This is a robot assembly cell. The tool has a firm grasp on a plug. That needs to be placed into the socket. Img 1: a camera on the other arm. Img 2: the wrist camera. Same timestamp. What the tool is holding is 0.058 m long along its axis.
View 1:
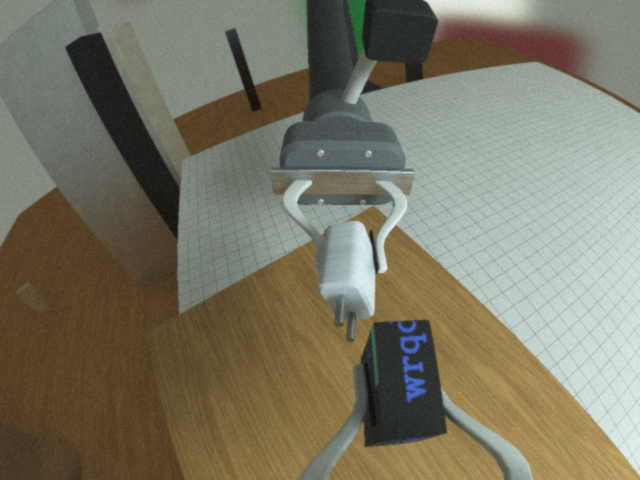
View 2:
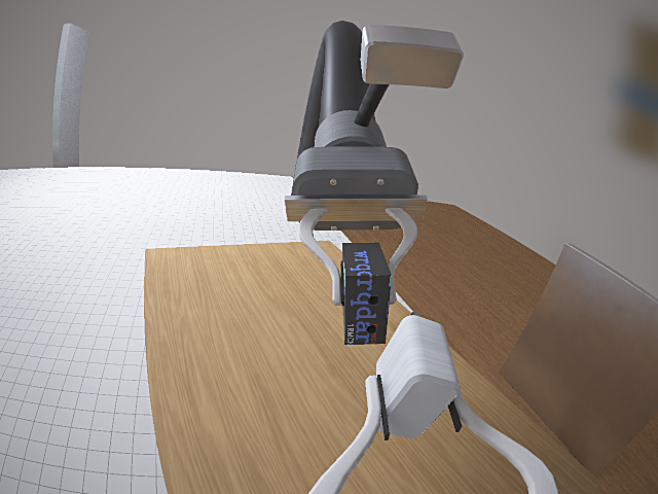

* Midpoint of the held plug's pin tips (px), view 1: (344, 333)
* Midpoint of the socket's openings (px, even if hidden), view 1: (383, 342)
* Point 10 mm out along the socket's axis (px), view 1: (381, 323)
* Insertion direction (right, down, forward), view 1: [0.00, 0.75, -0.66]
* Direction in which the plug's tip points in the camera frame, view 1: [-0.12, 0.76, -0.64]
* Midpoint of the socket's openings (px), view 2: (372, 315)
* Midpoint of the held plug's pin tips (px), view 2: (406, 327)
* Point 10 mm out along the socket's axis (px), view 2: (375, 326)
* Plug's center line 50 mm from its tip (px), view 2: (415, 398)
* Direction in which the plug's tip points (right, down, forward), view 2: [0.13, -0.36, 0.92]
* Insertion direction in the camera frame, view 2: [0.01, -0.37, 0.93]
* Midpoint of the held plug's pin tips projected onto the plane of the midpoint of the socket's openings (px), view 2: (404, 320)
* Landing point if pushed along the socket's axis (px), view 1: (345, 346)
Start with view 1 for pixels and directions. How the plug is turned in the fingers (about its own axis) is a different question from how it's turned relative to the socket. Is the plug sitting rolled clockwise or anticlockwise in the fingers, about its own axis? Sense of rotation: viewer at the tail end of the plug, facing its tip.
Clockwise
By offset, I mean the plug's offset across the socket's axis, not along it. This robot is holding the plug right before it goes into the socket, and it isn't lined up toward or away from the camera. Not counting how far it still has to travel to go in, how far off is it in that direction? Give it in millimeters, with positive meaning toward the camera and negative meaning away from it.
-1.3 mm
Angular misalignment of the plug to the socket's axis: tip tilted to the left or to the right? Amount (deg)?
Left, 7 degrees
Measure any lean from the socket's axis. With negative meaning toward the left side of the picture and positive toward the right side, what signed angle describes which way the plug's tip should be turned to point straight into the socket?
+7°
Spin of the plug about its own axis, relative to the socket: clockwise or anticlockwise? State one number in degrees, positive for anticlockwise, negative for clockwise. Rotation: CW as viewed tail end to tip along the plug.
-21
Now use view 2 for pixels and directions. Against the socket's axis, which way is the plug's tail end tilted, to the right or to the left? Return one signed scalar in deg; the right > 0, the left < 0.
-6
